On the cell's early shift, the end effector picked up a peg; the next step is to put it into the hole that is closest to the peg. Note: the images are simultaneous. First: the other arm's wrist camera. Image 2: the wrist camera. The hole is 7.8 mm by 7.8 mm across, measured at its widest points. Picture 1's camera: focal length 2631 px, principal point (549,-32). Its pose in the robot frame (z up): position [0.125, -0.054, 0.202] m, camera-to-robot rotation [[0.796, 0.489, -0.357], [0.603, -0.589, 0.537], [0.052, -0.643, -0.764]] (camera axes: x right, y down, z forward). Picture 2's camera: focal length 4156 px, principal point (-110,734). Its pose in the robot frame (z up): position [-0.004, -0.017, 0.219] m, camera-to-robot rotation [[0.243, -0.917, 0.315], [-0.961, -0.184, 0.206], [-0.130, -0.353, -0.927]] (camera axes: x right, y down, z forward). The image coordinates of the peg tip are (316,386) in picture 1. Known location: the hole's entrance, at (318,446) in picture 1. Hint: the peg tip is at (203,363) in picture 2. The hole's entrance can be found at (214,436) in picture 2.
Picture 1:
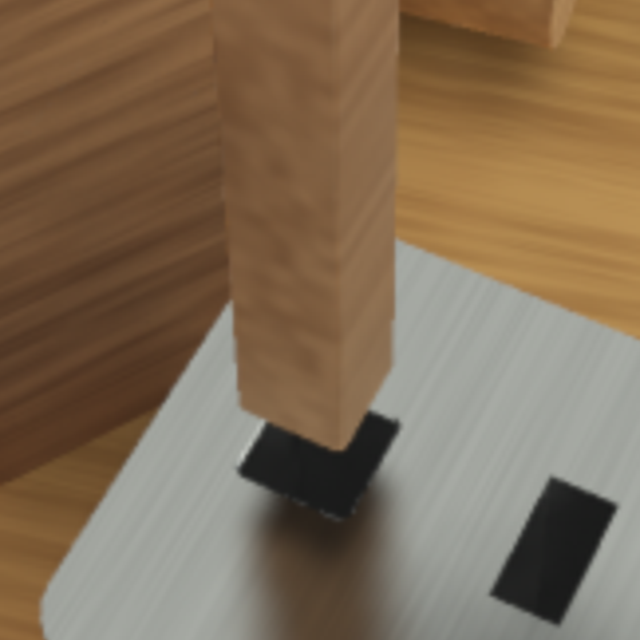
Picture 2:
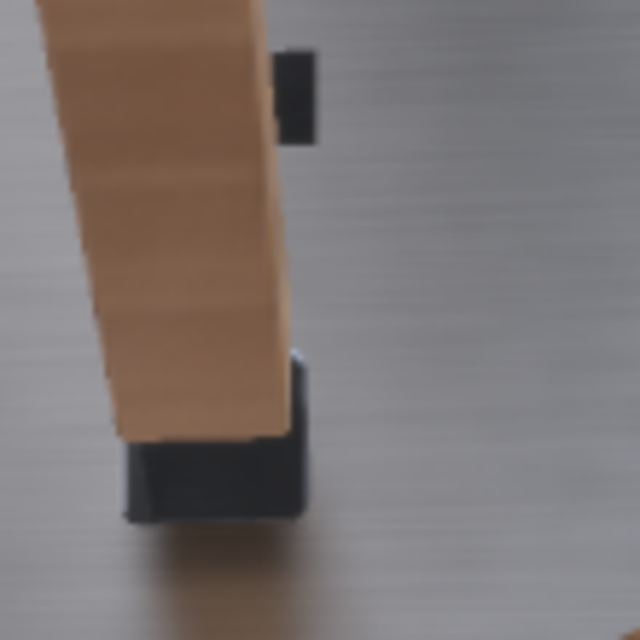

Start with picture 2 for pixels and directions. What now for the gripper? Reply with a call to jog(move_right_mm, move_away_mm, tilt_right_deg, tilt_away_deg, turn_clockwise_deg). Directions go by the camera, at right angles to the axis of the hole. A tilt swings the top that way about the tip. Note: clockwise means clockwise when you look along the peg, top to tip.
jog(0.0, 0.0, 0, 0, 0)
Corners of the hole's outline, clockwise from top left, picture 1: (293,375), (401,421), (345,519), (234,471)
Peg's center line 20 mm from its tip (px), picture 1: (311,199)
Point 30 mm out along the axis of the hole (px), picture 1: (310,170)
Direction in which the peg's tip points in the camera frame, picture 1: [-0.05, 0.64, 0.77]
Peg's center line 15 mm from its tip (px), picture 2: (180,193)
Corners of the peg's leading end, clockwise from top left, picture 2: (117,289), (290,282), (291,440), (116,445)
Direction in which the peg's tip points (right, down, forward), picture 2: [0.13, 0.35, 0.93]
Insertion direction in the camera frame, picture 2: [0.13, 0.35, 0.93]
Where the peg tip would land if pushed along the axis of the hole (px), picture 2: (214,436)
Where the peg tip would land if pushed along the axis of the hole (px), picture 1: (318,446)
